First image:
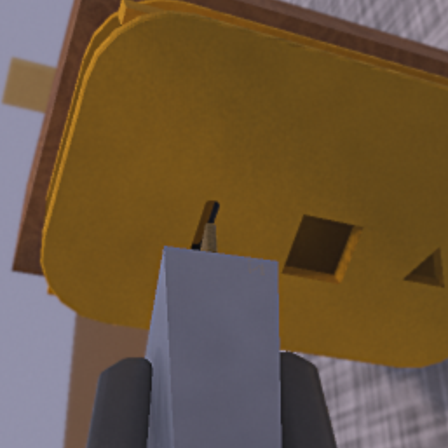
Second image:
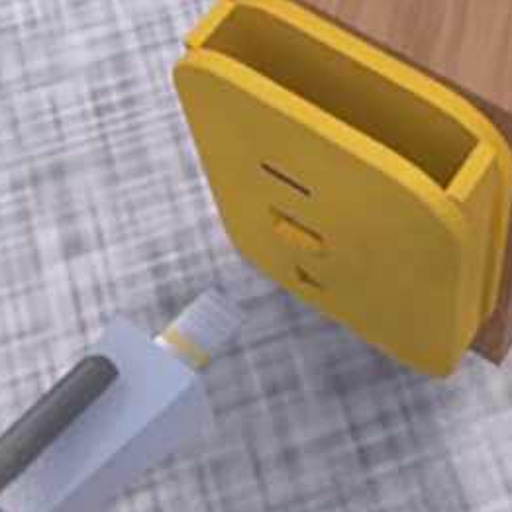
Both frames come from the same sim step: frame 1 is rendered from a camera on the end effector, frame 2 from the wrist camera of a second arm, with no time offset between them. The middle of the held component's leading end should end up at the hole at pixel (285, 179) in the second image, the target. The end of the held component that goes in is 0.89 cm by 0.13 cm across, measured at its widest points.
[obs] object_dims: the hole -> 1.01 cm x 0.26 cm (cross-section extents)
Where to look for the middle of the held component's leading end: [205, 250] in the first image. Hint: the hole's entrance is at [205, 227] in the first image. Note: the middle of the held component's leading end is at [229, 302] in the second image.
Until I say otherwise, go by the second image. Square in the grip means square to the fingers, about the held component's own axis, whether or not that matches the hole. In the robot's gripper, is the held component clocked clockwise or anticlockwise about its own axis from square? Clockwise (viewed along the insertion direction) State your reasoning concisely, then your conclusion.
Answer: Across its tip, its midline runs from [210, 288] to [249, 317]
Square in the fingers, that would run from [211, 291] to [248, 314]
So it's rolled about 11° clockwise
So: clockwise

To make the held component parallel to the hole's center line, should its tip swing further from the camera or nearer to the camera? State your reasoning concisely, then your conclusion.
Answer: If it were straight, the held component would be seen about 78° from end-on
It's seen about 73° from end-on
Its rear end leans 78 - 73 = 5° nearer to the camera, so its tip points further from the camera
So: nearer

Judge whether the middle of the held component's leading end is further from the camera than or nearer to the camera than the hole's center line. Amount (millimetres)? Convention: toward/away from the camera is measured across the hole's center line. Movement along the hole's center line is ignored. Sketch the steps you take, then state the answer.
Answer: The second image: tip at [229, 302], hole at [285, 179]
The first image: tip at [205, 250], hole at [205, 227]
Let g be the gap along the axis, d the offset away from the second image's camera, and s the offset to the right in the second image
s ≈ 4.9 mm
In the second image it looks 19.7 mm out along the axis: 0.95 g + 0.31 d = 19.7
In the first image it looks -1.1 mm across the axis (right is positive): 0.56 d + 0.83 s = -1.1
Solving: g = 23.7 mm, d = -9.2 mm
So: 9.2 mm nearer

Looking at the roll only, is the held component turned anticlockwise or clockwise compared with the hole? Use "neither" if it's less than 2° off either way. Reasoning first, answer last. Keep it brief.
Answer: Across its tip, its midline runs from [210, 288] to [249, 317]
Matched to the hole, that would run from [209, 286] to [250, 319]
So it's rolled about 8° anticlockwise
So: anticlockwise

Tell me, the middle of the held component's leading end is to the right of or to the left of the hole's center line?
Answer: right
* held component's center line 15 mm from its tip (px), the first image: [208, 328]
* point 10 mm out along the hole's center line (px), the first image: [216, 257]
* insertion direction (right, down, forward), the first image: [-0.18, -0.31, 0.93]
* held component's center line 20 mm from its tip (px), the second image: [132, 399]
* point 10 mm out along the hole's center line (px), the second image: [249, 226]
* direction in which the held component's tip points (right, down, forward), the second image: [0.62, -0.59, 0.51]
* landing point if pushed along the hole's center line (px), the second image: [320, 183]
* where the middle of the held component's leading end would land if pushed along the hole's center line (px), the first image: [178, 177]

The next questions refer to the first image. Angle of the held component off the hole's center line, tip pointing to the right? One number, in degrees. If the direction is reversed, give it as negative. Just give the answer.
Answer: 10
